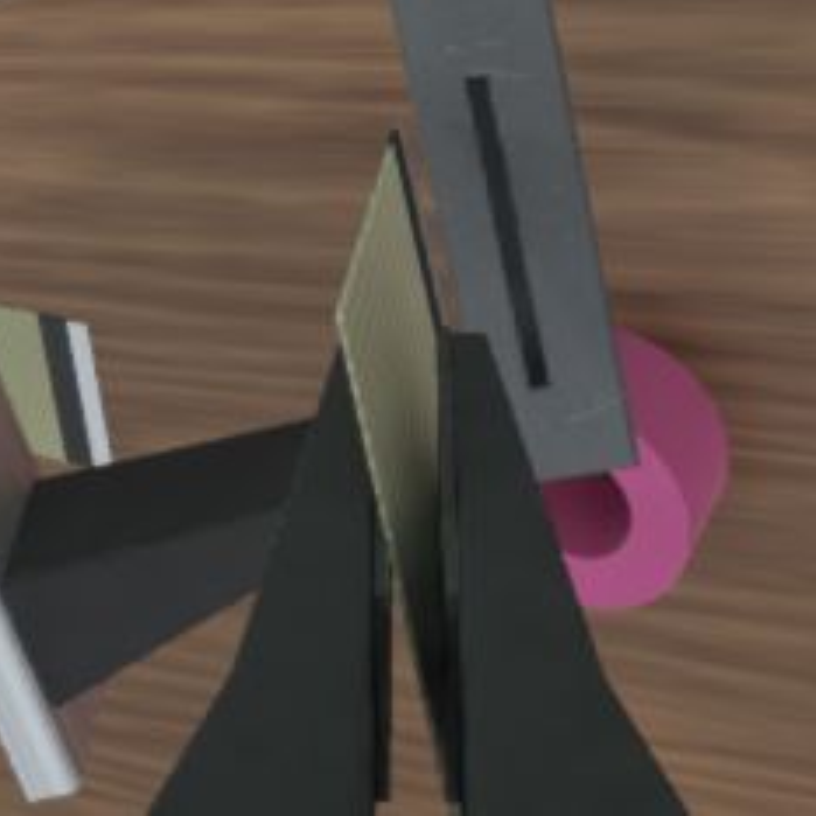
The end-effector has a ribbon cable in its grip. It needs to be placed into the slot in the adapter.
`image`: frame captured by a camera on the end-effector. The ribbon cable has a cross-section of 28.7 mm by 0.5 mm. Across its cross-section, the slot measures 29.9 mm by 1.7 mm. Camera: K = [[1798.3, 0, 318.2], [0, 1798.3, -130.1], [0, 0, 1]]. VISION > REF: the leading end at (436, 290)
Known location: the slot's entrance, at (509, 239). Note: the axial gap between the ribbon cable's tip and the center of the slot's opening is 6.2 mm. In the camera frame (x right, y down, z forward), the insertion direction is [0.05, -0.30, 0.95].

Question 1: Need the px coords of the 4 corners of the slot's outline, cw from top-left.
(465, 81), (486, 78), (550, 388), (530, 391)
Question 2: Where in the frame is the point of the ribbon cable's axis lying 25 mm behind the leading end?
(422, 394)
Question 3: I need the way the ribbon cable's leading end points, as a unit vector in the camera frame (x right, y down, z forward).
[0.10, -0.05, 0.99]
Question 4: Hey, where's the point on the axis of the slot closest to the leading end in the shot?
(513, 277)
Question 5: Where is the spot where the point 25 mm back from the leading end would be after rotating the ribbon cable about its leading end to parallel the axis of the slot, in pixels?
(442, 482)
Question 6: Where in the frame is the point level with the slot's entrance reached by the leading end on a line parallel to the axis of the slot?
(435, 251)
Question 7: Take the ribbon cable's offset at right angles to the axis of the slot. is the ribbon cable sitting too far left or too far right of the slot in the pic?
too far left
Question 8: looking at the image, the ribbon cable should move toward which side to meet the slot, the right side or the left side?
the right side
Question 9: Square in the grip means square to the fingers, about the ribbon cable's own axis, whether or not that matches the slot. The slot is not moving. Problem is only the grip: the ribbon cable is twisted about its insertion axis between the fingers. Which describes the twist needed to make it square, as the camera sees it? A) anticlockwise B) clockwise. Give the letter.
B
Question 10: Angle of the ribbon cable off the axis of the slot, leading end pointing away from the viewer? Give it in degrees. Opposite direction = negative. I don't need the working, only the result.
+15.0
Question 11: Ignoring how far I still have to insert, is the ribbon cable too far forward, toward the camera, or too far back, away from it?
It's too far back.
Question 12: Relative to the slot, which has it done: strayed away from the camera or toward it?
away
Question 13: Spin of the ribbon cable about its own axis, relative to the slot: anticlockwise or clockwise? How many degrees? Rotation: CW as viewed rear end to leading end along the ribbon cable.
anticlockwise, 1.4 degrees
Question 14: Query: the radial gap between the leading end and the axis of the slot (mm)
6.4 mm
